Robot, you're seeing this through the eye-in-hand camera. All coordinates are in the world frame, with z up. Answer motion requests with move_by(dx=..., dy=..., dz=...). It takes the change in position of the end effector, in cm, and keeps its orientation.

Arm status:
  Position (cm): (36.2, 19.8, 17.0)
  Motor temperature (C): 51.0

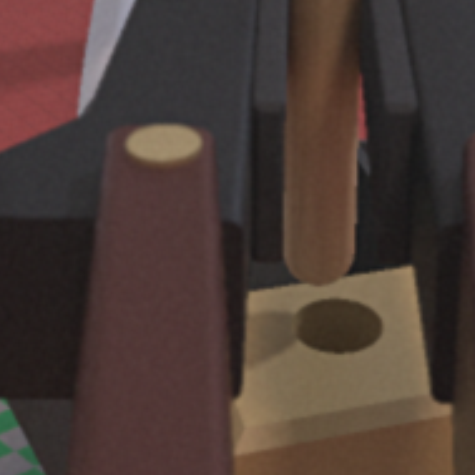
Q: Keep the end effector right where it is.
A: move_by(dx=0.0, dy=0.0, dz=0.0)
